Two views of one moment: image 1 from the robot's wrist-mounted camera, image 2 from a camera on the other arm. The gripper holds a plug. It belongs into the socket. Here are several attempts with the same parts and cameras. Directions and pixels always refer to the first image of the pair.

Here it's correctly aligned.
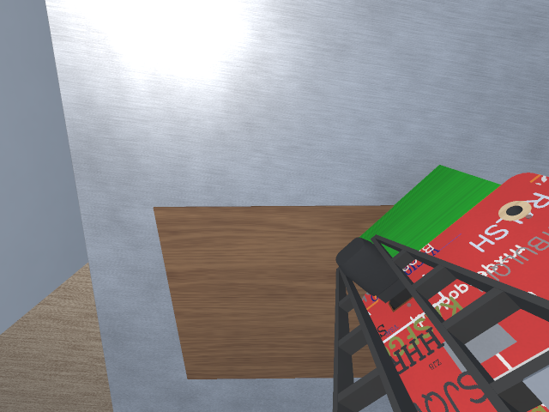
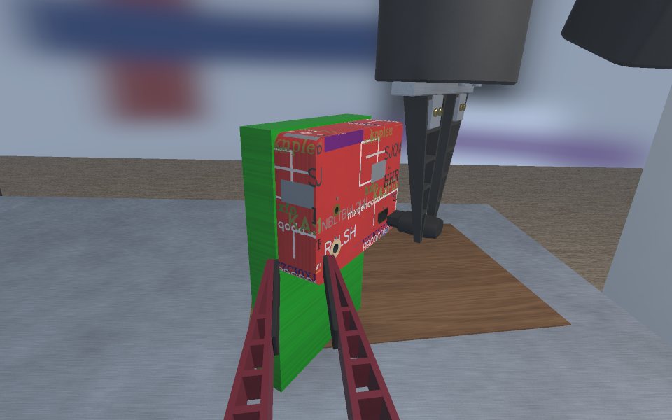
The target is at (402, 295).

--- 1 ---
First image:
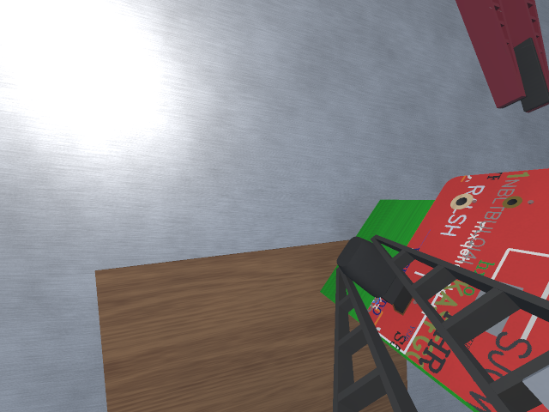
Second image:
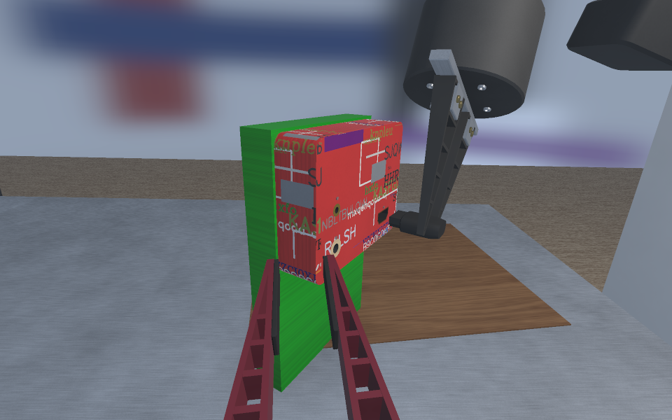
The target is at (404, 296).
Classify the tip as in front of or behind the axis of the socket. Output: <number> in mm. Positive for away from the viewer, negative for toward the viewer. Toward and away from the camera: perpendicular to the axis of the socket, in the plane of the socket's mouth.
-0.1
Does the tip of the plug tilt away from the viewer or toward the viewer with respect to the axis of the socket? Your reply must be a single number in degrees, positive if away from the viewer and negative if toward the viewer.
0
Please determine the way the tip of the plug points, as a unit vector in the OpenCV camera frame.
[0.76, 0.61, 0.24]

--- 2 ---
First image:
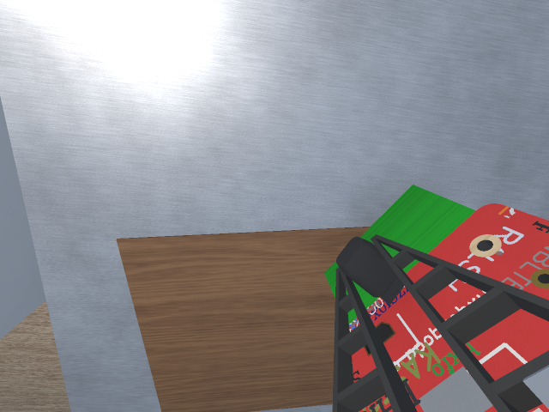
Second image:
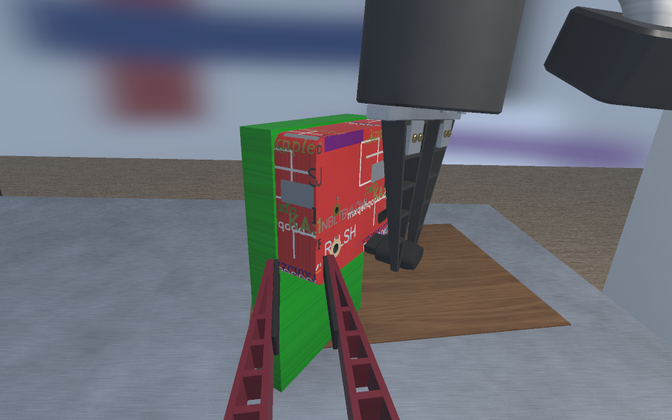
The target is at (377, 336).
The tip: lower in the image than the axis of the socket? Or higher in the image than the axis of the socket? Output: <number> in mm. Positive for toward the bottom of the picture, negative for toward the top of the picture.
-24.4
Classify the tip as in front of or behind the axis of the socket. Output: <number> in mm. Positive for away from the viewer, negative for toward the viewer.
5.9
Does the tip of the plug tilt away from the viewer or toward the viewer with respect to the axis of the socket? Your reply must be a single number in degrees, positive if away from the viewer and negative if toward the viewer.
-1
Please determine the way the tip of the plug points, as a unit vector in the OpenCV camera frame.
[0.75, 0.61, 0.25]

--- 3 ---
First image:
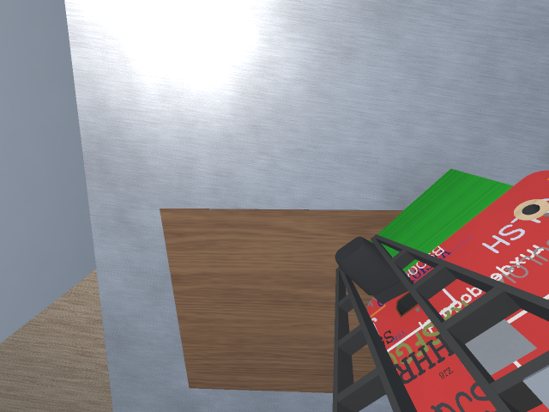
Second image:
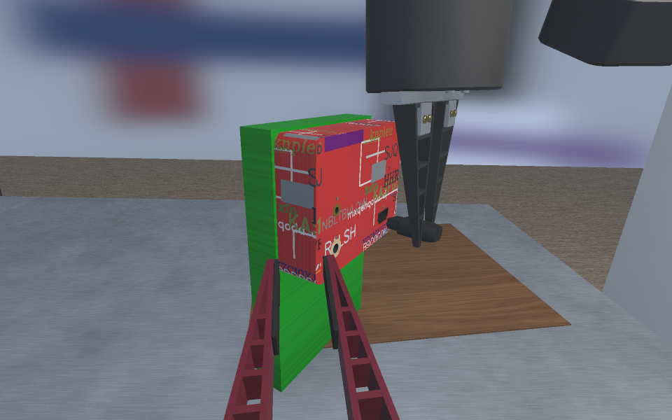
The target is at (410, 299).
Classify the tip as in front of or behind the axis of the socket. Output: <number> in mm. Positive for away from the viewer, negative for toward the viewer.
5.1
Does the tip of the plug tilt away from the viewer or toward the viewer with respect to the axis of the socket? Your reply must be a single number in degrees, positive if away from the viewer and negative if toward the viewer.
0
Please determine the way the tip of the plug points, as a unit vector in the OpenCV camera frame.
[0.72, 0.66, 0.19]

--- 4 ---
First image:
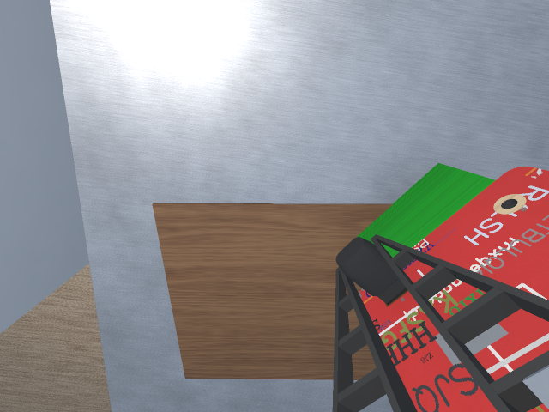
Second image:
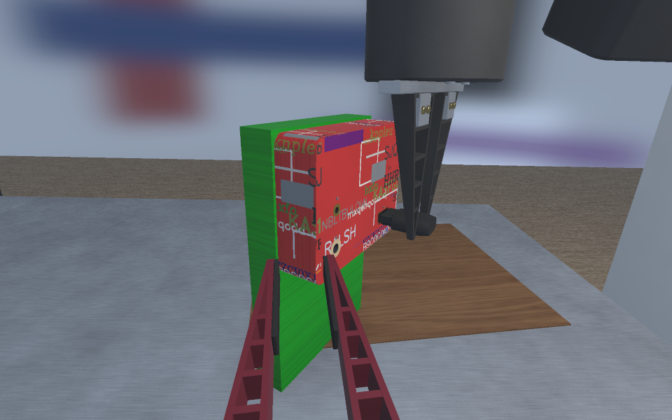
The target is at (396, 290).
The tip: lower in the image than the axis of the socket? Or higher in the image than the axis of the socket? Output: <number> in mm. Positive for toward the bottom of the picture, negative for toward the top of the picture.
0.1
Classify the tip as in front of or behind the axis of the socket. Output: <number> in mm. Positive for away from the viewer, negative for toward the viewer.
0.1
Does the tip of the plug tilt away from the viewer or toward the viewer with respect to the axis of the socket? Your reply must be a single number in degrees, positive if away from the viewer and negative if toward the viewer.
1
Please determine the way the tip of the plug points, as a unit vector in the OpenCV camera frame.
[0.75, 0.61, 0.25]

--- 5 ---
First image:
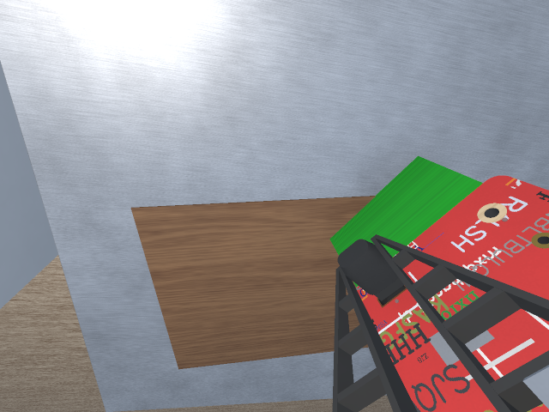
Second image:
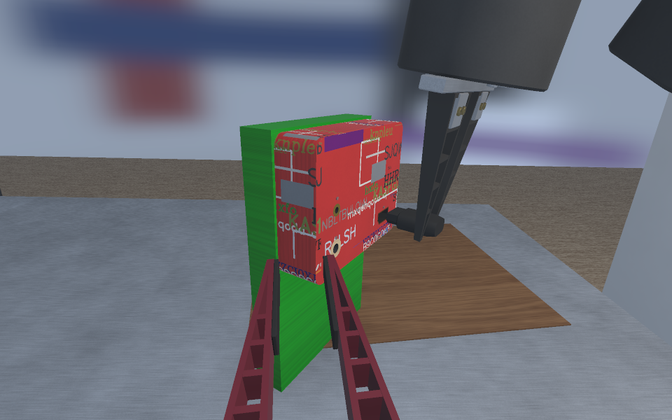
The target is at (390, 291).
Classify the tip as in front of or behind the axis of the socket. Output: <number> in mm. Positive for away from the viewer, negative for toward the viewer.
-4.3
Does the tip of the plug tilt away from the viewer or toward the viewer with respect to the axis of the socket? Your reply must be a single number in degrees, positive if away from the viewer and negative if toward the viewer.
1
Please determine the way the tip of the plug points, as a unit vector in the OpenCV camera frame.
[0.71, 0.59, 0.39]
